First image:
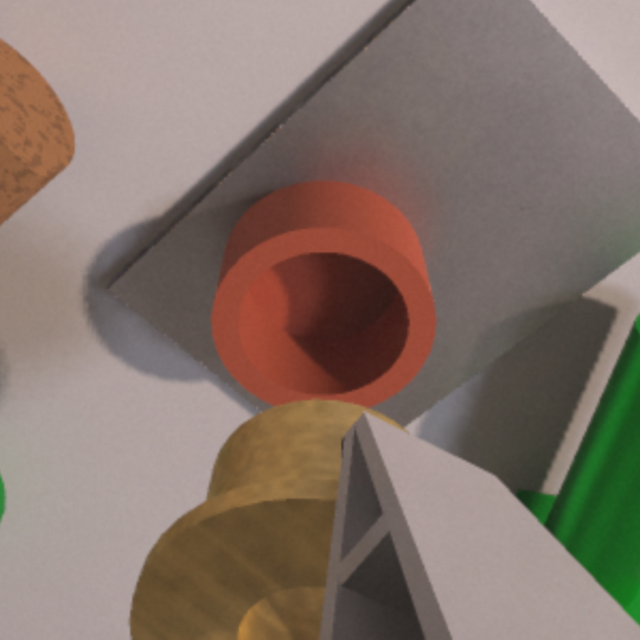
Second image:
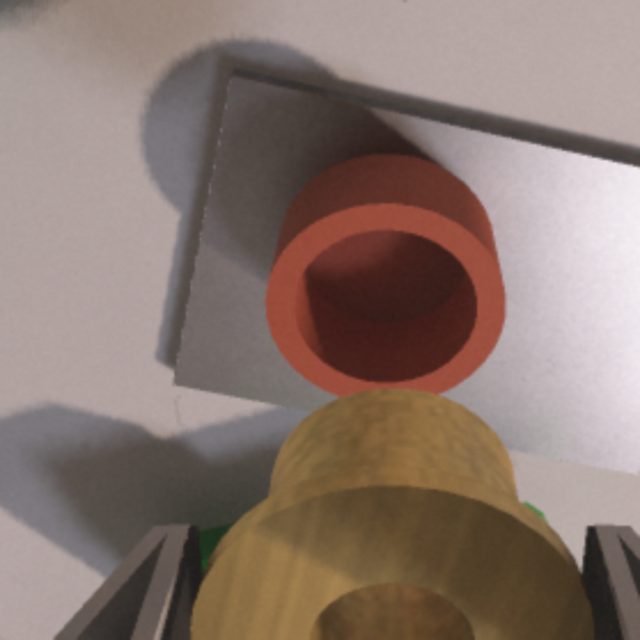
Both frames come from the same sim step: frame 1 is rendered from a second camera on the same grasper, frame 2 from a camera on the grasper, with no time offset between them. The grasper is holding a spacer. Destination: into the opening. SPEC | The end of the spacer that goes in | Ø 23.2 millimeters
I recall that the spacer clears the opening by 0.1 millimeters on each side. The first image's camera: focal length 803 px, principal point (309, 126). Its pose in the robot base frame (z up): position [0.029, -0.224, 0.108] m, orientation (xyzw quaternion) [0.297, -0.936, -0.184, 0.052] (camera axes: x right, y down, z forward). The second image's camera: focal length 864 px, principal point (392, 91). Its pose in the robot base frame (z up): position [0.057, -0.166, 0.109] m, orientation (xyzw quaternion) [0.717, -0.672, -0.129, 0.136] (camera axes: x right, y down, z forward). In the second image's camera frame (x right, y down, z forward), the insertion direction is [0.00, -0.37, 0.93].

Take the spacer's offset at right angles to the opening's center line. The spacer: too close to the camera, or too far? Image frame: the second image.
Too close
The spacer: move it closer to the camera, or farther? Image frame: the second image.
Farther
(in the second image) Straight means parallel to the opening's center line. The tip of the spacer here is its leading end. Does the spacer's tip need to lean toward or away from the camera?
It needs to lean toward the camera.
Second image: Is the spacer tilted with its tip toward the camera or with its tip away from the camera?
It's tilted 3° with its tip away from the camera.
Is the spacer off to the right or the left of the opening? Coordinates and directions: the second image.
It's off to the right.
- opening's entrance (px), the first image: (323, 326)
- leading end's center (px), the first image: (323, 492)
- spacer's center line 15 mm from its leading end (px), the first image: (315, 630)
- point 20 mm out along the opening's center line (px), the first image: (324, 433)
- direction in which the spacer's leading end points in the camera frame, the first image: [0.06, -0.35, 0.93]
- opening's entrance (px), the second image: (385, 309)
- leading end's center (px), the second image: (393, 489)
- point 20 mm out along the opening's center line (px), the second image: (384, 423)
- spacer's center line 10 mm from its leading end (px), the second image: (392, 578)
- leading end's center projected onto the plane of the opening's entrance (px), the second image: (393, 304)
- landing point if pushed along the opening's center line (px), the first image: (322, 319)
